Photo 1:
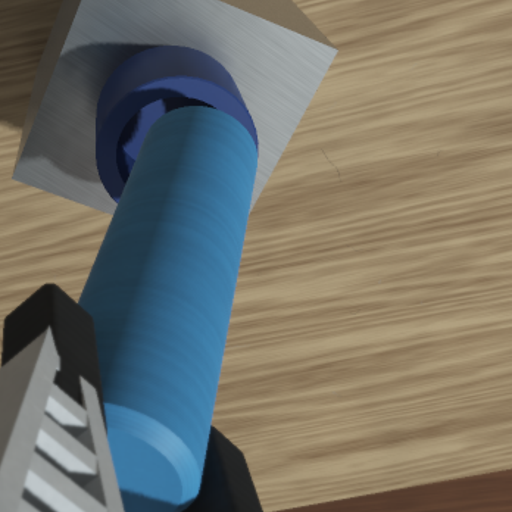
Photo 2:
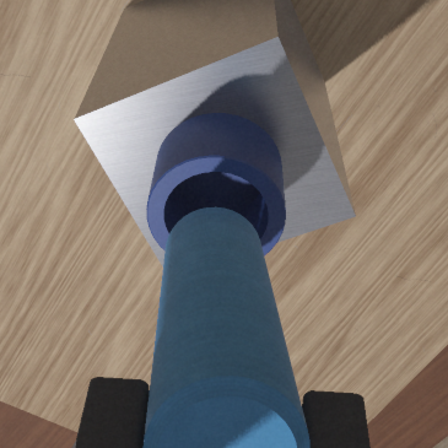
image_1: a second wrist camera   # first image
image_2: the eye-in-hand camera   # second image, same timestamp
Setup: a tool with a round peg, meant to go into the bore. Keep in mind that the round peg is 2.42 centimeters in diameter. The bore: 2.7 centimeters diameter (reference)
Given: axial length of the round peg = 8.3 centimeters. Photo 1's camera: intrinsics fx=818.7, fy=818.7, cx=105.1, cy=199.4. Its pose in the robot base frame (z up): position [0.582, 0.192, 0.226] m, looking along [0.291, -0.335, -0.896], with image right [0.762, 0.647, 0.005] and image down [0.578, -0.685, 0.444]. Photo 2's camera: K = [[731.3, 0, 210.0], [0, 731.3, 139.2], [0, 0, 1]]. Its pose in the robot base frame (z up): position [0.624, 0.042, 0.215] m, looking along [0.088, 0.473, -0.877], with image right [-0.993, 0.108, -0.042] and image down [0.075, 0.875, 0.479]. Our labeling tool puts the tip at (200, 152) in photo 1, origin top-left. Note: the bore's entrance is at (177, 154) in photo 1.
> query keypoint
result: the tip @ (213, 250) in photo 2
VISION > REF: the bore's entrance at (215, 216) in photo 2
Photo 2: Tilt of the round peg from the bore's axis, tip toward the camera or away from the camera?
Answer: away
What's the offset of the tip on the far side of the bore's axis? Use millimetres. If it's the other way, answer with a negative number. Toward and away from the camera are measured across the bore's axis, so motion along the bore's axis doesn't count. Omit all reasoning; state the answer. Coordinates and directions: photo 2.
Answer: 5.5
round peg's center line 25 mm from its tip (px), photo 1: (180, 221)
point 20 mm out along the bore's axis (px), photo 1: (185, 194)
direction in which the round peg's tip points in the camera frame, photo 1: [0.24, -0.56, 0.79]
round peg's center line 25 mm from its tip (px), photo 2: (216, 291)
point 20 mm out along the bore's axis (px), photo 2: (212, 265)
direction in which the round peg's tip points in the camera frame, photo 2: [-0.02, -0.21, 0.98]
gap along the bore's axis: 6.9 mm
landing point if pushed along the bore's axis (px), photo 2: (214, 234)
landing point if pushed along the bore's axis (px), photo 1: (197, 140)
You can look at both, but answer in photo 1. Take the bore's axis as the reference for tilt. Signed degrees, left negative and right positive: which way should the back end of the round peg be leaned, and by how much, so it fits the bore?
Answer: +16°
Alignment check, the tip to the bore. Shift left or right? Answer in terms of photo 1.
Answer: left
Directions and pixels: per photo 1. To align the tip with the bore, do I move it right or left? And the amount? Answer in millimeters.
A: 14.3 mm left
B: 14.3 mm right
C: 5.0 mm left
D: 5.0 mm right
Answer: C
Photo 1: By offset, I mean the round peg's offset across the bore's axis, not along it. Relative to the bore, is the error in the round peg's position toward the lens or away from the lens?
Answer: Toward the lens
